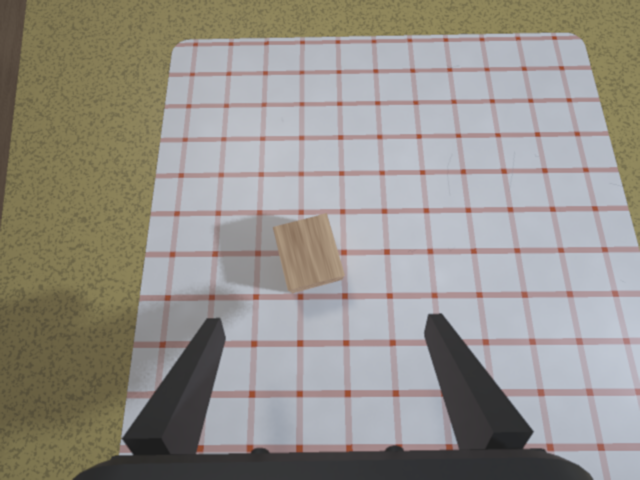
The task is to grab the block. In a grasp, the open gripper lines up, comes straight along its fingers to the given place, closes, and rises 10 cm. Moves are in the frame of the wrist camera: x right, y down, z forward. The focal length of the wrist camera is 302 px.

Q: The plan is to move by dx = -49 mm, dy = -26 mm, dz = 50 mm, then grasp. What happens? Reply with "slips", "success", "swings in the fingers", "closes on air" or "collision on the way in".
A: collision on the way in
